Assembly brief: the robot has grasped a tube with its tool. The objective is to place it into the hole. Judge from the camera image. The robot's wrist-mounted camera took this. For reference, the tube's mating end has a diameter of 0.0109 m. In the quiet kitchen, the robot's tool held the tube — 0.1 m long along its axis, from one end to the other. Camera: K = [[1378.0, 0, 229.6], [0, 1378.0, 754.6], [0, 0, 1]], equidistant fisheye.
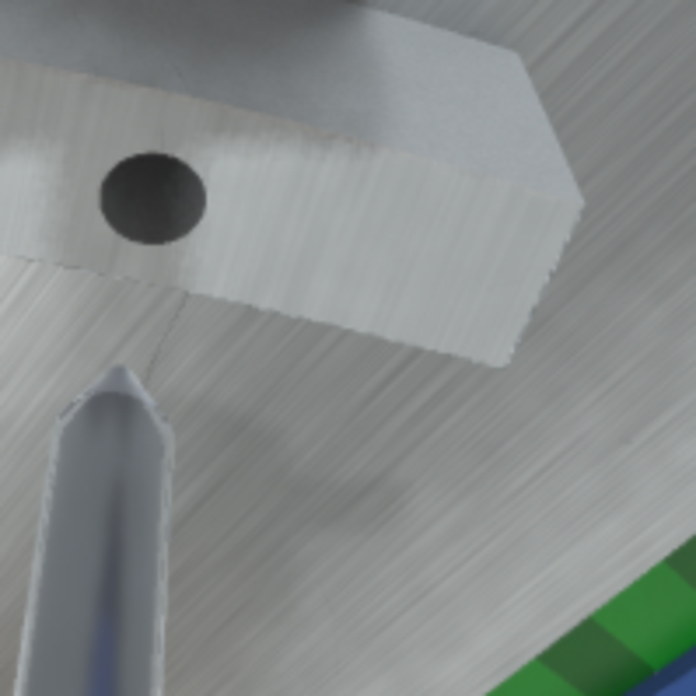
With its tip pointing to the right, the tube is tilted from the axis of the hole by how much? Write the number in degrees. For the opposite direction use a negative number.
0
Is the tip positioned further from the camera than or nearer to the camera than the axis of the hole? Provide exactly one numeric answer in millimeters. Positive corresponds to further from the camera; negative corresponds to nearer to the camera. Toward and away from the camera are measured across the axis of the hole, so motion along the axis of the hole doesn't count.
-4.5
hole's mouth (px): (152, 199)
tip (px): (119, 377)
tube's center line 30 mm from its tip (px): (96, 600)
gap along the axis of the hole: 44.3 mm
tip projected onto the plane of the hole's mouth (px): (142, 166)
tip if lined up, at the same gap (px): (132, 416)
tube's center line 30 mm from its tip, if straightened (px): (96, 600)
